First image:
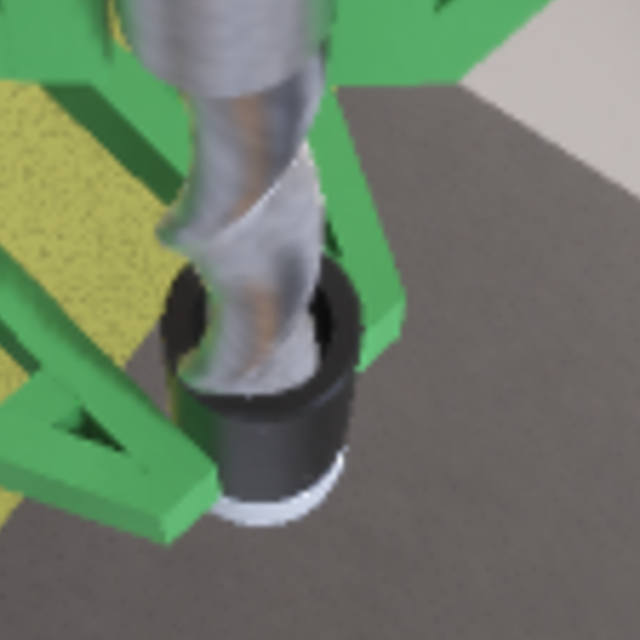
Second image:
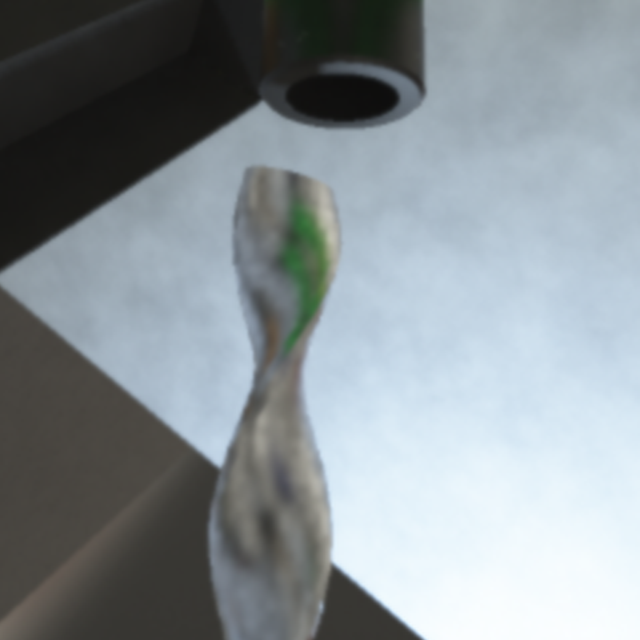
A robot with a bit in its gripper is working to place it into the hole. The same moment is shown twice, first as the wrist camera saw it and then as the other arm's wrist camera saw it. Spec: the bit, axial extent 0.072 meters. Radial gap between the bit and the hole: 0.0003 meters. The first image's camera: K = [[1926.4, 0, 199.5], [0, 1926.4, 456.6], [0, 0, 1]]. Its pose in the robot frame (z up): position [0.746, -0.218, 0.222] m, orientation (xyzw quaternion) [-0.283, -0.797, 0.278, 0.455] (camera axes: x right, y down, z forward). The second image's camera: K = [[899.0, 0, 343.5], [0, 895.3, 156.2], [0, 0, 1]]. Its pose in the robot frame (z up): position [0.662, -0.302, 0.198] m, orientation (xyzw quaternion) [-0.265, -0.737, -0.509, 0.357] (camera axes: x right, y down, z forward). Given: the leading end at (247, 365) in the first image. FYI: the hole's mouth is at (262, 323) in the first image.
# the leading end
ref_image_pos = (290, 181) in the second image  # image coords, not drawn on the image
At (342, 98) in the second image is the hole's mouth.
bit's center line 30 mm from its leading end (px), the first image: (232, 128)
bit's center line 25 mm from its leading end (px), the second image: (270, 552)
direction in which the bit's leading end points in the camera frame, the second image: [0.03, -0.92, 0.38]
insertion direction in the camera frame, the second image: [0.01, -0.93, 0.37]
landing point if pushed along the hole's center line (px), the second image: (292, 113)
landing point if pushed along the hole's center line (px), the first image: (247, 395)
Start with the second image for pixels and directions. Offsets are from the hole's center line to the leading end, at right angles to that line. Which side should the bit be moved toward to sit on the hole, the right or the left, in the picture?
right
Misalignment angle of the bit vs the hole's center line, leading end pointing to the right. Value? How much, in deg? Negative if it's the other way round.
1
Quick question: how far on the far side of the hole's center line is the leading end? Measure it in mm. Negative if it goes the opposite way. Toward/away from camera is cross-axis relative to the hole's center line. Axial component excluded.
2.8
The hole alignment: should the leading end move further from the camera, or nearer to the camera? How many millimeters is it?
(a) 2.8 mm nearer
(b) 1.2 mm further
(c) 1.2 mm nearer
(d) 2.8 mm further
a
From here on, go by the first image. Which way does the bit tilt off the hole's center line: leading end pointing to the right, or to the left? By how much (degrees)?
right, 1°
